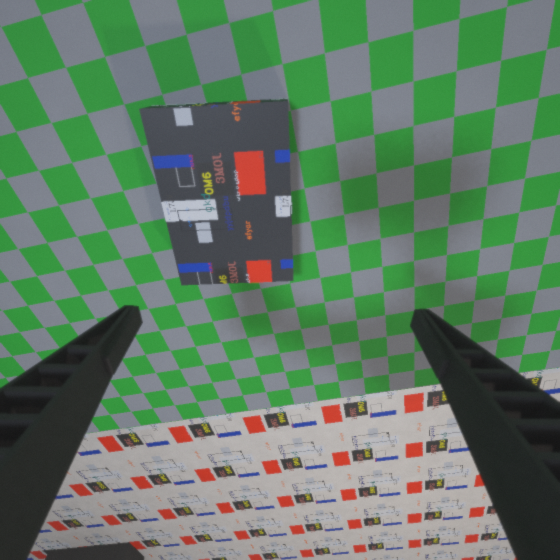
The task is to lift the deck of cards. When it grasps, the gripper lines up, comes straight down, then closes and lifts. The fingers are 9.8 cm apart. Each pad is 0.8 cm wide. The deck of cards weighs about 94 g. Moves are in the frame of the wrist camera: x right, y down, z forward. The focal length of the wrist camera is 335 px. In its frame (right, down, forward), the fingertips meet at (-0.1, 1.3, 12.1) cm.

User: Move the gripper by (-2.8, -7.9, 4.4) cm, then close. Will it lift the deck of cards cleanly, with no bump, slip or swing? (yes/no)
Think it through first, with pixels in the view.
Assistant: Open fingertips: (121, 143) and (320, 146)
Their height above the table: 1.1 cm
Way in: clear.
The fingers overlap it by 0.8 cm from their tips.
Width at the pads: 6.6 cm
Once gripped, the pads press on it head-on.
Weight: about 94 g
Center of mass: (229, 200), 2.9 cm horizontally from the middle of where it's gripped
The pads can hold that.
Answer: yes
